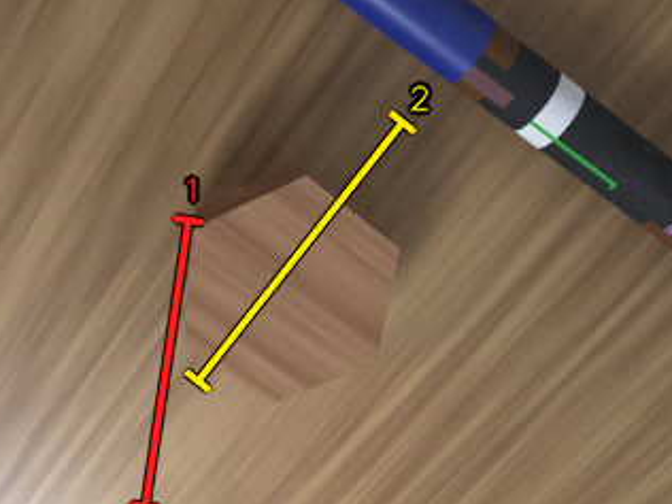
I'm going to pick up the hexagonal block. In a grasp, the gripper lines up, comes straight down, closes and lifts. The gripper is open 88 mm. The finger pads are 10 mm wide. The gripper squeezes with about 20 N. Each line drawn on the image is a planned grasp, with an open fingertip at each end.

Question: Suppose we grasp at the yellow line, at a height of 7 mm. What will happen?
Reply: It's held firmly, and lifts cleanly.
